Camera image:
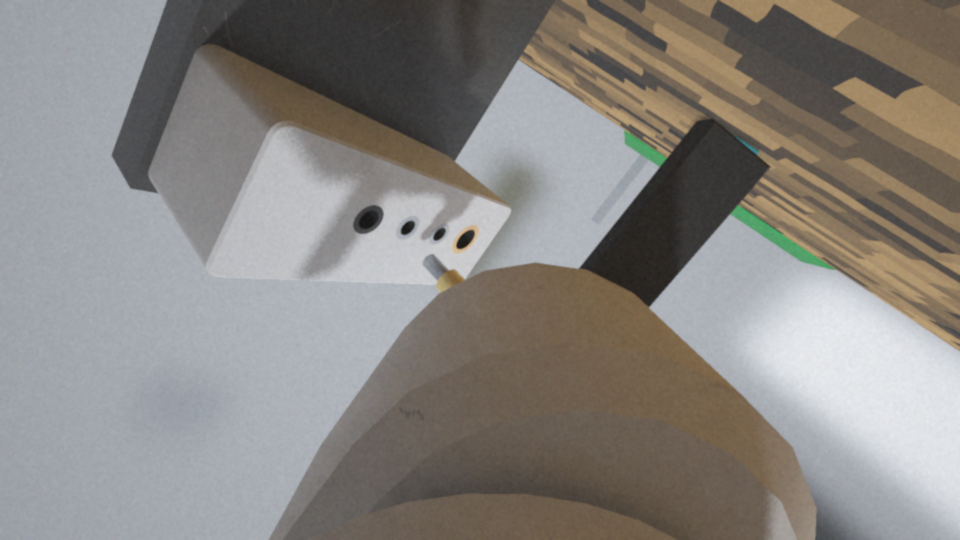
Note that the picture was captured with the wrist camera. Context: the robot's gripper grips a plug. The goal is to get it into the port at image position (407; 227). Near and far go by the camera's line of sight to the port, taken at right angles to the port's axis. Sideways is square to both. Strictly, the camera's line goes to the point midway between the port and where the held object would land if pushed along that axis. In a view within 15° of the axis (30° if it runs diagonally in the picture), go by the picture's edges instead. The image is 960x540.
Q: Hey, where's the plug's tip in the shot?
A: x=427, y=258
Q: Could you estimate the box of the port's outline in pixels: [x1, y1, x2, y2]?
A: [400, 220, 415, 235]
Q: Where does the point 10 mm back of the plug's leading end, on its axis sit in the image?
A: x=444, y=277
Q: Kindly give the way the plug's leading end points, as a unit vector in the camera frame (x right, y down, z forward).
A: [-0.64, -0.64, 0.42]
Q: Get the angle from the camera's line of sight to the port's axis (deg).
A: 53.9°
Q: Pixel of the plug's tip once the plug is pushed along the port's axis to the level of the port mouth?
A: x=414, y=245
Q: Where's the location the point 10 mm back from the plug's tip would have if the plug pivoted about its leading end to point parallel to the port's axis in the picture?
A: x=445, y=276
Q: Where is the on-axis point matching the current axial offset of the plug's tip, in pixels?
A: x=421, y=241
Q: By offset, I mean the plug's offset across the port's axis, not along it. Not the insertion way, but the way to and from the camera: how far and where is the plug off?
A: 10.4 mm too far from the camera
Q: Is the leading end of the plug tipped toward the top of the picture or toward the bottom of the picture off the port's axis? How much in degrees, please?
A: Up, 1.6°
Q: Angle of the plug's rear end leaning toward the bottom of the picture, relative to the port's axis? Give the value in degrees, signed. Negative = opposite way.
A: 1.6
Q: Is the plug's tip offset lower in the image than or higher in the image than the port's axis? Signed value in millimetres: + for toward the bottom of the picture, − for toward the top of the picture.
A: 2.7
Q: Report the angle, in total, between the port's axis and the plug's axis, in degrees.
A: 1.7°
